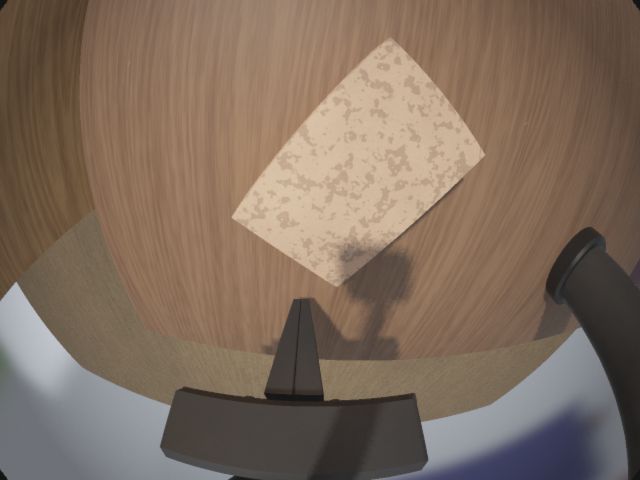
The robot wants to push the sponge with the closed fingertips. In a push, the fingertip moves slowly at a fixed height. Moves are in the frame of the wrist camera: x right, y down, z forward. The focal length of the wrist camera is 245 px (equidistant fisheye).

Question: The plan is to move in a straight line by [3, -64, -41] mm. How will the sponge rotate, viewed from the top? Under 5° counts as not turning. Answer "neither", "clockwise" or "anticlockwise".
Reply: clockwise
